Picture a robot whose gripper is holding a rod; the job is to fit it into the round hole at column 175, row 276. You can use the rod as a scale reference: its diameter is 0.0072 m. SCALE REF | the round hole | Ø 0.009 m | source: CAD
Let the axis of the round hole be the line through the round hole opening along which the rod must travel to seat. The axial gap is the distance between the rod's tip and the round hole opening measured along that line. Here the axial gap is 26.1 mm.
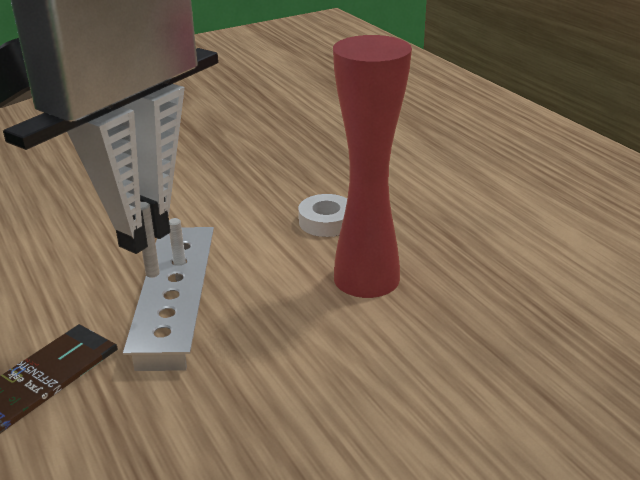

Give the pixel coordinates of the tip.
(152, 274)
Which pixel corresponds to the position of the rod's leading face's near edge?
(153, 277)
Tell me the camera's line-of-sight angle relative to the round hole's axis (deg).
55.3°
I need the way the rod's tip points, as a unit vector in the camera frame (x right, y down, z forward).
[0.02, 0.84, 0.54]
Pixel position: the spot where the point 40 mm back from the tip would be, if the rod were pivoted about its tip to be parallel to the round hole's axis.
(142, 207)
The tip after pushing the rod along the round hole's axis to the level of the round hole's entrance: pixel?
(159, 314)
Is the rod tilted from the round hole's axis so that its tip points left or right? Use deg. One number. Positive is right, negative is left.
0.0
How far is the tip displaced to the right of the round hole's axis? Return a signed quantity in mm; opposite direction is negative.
-11.8
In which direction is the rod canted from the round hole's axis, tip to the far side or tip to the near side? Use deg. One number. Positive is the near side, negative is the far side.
0.0
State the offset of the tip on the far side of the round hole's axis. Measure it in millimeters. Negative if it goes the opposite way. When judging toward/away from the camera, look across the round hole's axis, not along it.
-32.8
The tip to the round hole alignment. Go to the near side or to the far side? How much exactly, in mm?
Far side, 32.8 mm
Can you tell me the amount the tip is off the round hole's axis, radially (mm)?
34.9 mm
